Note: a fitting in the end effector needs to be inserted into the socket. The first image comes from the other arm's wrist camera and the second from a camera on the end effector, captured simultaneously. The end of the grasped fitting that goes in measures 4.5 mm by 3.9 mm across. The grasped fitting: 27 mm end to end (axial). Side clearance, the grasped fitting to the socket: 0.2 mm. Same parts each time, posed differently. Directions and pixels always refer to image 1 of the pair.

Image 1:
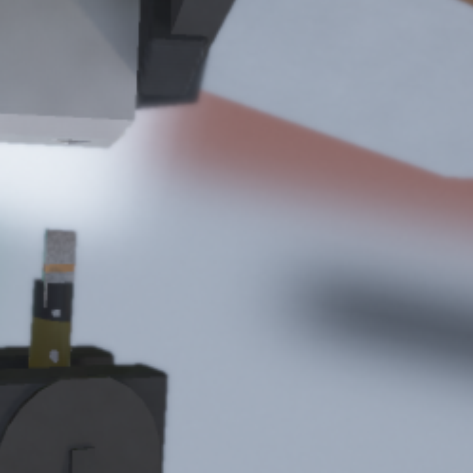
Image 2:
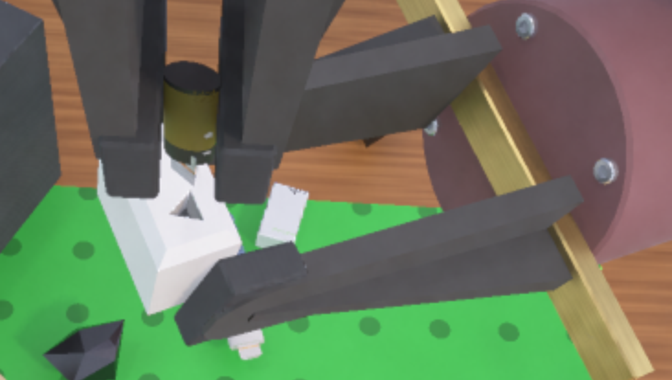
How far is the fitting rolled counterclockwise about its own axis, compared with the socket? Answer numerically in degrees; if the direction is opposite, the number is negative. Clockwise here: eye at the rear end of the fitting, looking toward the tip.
-34

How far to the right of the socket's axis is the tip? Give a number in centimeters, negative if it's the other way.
-0.11

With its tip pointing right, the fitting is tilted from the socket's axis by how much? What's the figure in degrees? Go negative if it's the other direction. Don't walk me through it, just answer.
1

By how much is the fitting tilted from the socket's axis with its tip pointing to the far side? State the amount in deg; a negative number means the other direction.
-5
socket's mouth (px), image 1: (69, 141)
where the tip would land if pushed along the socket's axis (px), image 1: (60, 141)

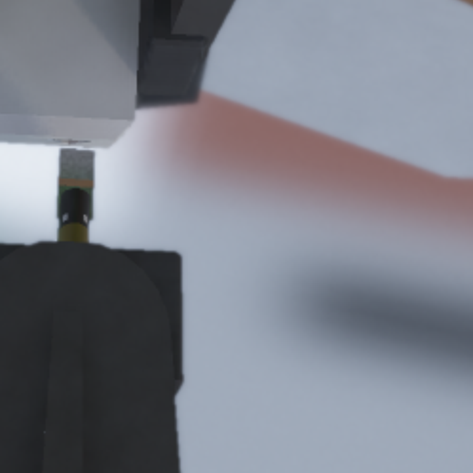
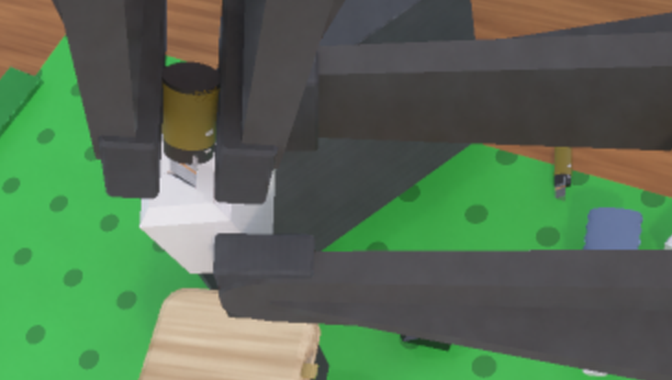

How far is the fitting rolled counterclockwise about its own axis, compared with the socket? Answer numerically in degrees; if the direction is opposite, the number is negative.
-1

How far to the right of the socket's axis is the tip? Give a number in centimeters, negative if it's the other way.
0.09

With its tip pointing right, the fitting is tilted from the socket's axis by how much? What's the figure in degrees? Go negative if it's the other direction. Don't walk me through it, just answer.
0

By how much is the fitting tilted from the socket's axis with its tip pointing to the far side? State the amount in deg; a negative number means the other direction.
21
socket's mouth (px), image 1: (69, 141)
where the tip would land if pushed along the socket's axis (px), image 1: (76, 141)

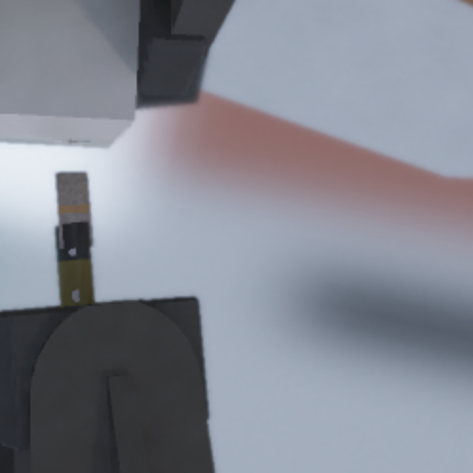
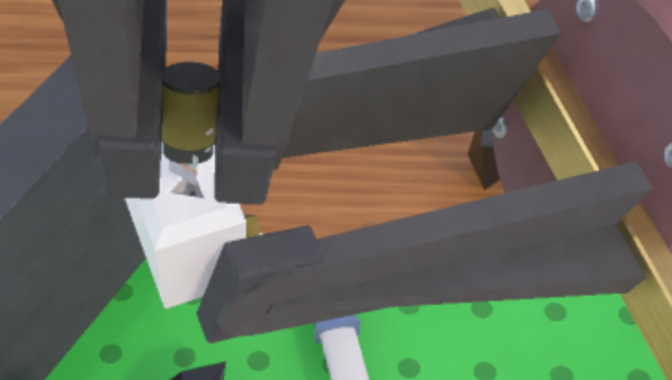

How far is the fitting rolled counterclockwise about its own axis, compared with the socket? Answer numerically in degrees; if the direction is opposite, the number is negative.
-19

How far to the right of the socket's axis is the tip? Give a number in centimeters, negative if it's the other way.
-0.01

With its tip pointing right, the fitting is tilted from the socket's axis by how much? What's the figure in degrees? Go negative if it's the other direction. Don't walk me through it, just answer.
-7

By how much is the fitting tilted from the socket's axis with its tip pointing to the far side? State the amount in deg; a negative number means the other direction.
1
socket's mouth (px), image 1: (69, 141)
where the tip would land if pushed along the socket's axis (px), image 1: (68, 141)

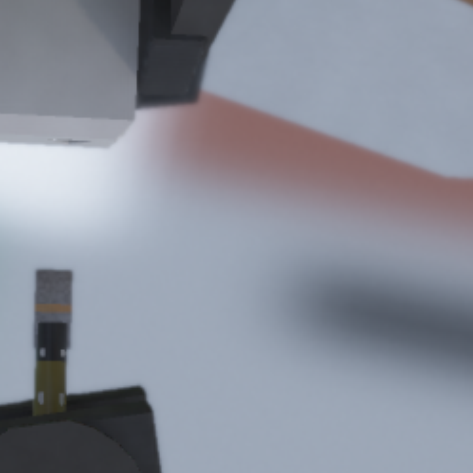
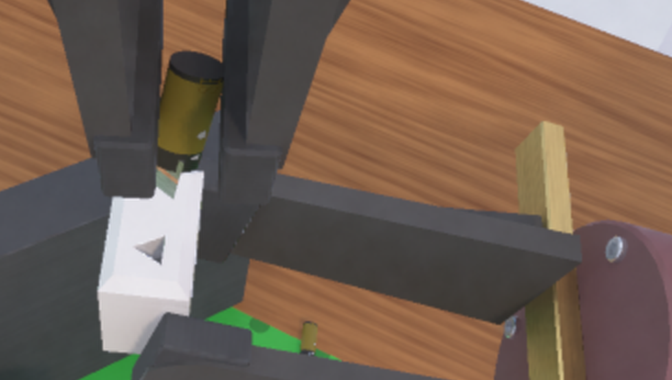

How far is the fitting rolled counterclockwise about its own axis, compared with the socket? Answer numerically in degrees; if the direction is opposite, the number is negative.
-2

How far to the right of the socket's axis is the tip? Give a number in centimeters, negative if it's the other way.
-0.13

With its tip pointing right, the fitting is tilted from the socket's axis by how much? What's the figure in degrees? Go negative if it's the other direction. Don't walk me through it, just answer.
-1

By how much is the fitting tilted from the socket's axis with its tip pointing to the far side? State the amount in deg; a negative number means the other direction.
7
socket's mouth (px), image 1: (69, 141)
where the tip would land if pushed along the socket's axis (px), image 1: (59, 139)

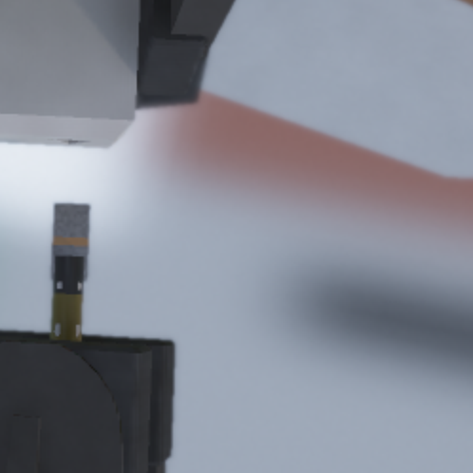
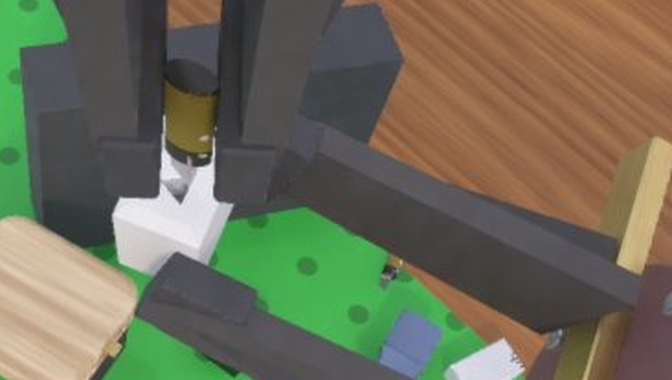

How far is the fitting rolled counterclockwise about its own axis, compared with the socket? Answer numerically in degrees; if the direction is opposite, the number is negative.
-1

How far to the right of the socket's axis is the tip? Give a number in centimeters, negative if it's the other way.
0.06

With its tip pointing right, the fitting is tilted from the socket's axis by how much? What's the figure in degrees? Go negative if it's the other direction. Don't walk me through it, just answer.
0

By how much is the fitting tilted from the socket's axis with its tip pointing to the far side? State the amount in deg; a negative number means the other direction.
0
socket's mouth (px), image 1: (69, 141)
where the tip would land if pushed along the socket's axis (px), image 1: (74, 140)

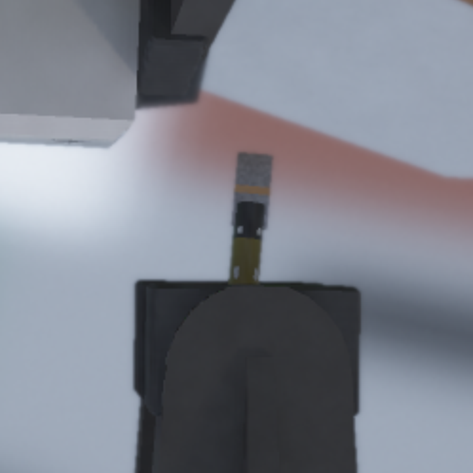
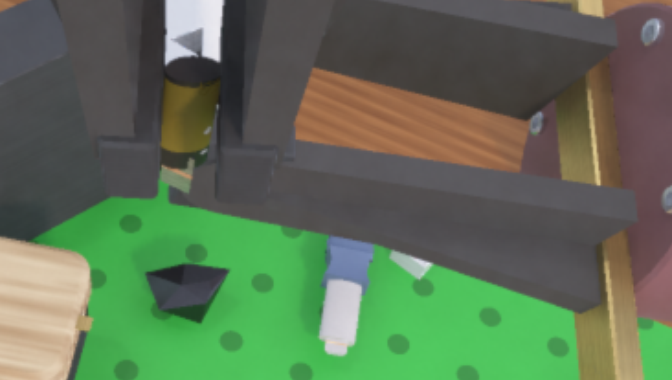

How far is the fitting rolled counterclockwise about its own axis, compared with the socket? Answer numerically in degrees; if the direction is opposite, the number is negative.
7

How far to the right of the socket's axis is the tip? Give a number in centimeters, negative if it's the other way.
2.32

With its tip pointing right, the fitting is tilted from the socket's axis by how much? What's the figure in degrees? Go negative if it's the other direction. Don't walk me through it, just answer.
3

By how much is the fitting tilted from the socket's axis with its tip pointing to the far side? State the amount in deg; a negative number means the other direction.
3
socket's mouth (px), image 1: (69, 141)
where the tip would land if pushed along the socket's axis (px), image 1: (254, 152)
